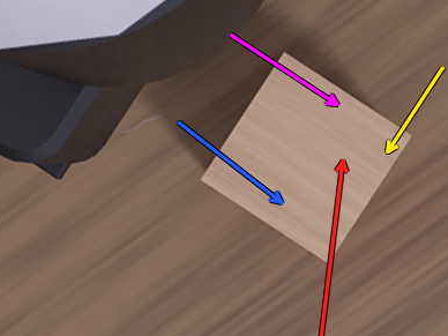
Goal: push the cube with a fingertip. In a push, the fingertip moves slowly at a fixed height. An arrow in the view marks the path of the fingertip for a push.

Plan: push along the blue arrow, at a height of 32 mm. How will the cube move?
It slides, and turns counterclockwise by about 25° (seen from above).

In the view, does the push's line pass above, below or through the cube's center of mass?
Below it

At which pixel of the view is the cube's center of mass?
(305, 158)

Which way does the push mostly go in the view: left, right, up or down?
right

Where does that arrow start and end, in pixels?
From (179, 122) to (281, 202)
